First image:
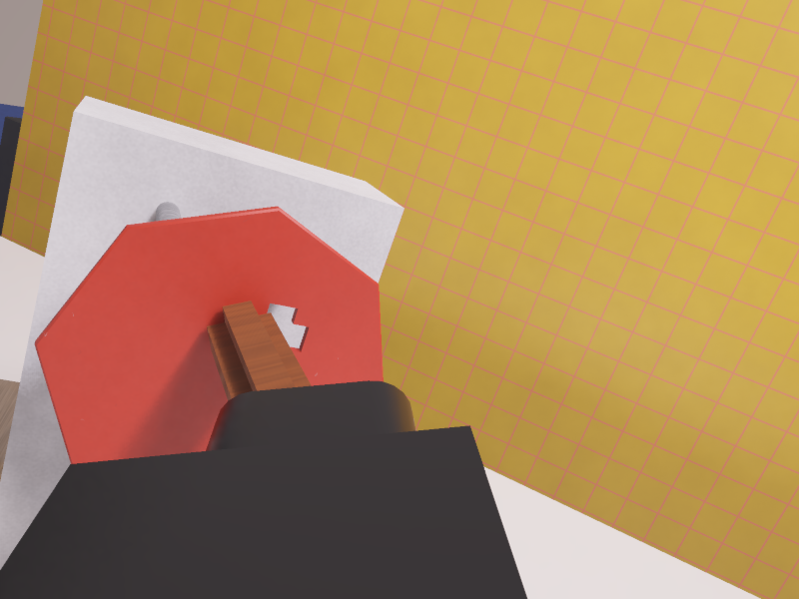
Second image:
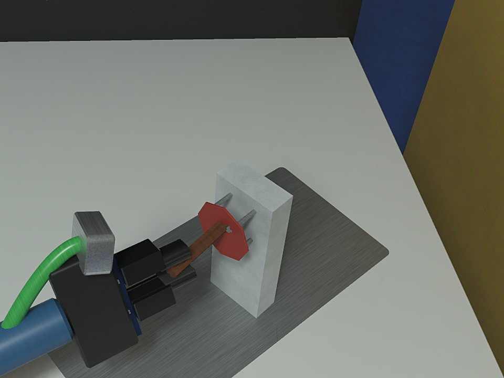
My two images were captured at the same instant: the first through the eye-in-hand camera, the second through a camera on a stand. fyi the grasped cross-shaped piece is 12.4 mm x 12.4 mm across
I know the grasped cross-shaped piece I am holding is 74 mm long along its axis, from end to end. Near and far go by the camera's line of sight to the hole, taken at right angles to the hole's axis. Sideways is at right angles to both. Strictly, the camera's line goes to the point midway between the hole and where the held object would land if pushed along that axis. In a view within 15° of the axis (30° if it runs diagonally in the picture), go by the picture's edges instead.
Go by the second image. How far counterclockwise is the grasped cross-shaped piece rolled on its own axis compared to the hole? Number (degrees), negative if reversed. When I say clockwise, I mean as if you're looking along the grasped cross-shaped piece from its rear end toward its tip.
23
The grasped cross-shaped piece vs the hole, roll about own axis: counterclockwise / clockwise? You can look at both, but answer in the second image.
counterclockwise
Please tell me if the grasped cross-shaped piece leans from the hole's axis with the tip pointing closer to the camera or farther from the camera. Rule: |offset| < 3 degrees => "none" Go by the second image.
none
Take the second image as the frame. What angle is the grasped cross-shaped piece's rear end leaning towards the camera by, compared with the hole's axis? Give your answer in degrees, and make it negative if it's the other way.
1
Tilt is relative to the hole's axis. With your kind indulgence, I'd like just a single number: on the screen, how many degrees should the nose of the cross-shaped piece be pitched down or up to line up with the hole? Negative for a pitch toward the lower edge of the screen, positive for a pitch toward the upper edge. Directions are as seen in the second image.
-4°
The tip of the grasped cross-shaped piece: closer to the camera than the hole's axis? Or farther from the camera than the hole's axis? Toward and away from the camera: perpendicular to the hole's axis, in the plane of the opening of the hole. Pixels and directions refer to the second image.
farther
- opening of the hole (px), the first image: x=275, y=334
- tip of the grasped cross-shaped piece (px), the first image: x=241, y=331
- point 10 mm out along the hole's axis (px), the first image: x=285, y=357
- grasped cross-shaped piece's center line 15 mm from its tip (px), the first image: x=258, y=369
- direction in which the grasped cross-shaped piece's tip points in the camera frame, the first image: [-0.40, -0.41, 0.82]
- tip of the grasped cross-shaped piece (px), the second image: x=221, y=226
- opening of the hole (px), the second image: x=227, y=229
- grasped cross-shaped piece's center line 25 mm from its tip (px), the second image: x=205, y=241
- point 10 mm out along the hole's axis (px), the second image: x=220, y=234
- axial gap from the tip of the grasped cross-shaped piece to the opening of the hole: 0.6 mm
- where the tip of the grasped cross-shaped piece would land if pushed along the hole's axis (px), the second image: x=222, y=225
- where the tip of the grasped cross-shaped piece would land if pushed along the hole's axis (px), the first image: x=240, y=330
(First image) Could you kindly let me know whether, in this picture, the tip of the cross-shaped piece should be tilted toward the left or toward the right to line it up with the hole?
The tip should be tilted toward the right.
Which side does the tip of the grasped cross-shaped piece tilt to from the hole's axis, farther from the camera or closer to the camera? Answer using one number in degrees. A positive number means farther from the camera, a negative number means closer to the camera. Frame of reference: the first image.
-3
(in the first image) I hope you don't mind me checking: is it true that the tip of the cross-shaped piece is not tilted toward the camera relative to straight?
No
